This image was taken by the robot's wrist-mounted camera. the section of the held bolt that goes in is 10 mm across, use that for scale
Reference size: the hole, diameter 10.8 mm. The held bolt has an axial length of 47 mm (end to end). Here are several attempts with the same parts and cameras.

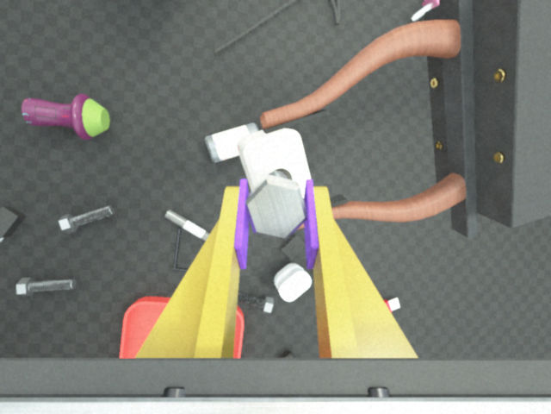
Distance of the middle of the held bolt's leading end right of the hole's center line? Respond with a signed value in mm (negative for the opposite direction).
-2.3

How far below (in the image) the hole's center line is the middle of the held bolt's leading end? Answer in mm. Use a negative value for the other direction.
0.1

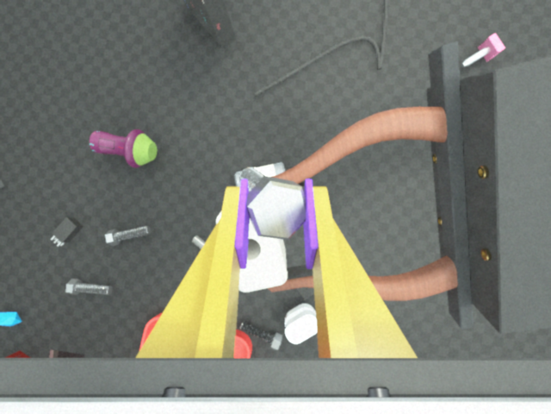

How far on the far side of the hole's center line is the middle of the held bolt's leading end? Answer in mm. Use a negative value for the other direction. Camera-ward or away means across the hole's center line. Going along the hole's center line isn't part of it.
-31.4

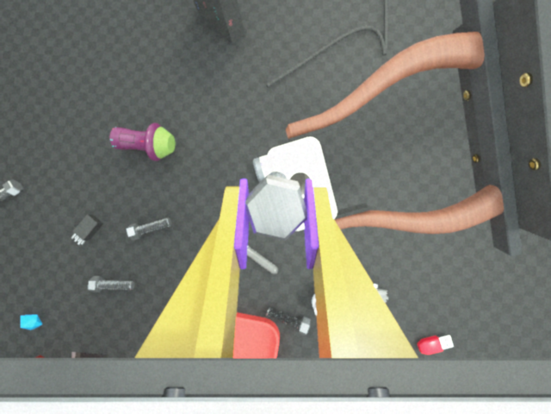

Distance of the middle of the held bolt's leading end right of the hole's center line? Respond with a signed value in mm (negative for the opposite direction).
-11.3

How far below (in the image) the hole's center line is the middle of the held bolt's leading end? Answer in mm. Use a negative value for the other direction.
-2.1

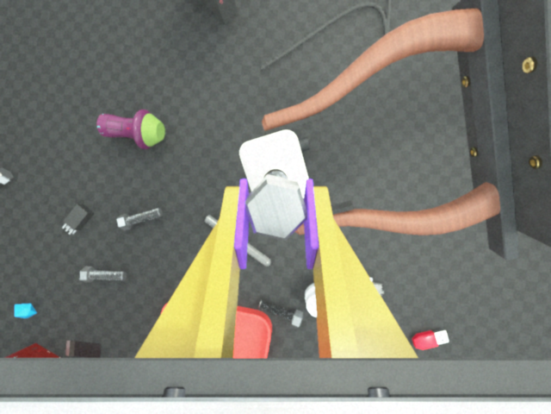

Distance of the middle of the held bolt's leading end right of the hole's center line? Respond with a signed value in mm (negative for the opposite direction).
0.3

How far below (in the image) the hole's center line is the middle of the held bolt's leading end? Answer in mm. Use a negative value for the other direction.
0.1

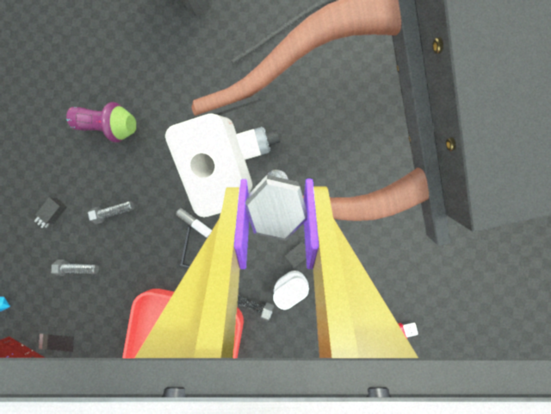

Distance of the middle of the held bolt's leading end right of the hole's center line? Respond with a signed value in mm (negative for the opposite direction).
31.5

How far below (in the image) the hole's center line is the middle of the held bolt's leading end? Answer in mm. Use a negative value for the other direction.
6.1

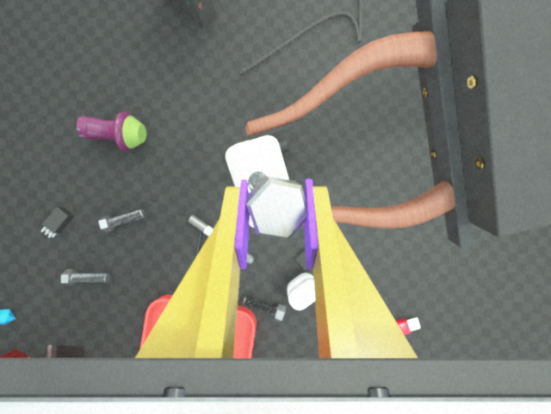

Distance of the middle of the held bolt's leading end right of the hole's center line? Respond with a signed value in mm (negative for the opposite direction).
0.0

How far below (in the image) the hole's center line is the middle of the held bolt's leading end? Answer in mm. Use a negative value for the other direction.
-2.4

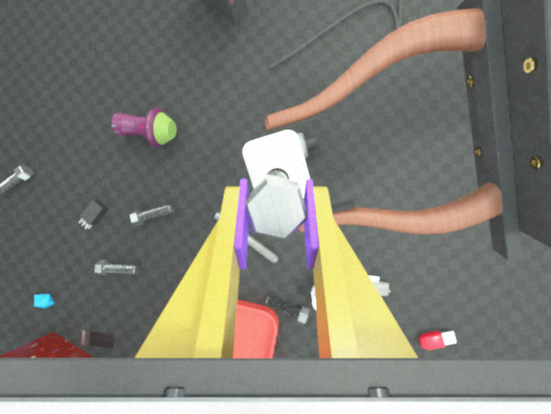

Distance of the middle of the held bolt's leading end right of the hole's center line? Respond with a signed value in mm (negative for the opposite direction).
-0.2

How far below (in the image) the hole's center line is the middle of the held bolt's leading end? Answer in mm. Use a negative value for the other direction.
0.1

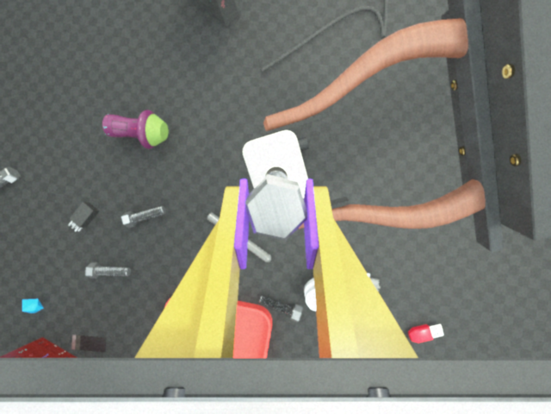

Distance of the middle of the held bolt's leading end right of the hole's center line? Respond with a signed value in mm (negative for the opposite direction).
0.0

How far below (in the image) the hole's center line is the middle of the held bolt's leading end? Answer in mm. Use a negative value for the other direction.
0.0
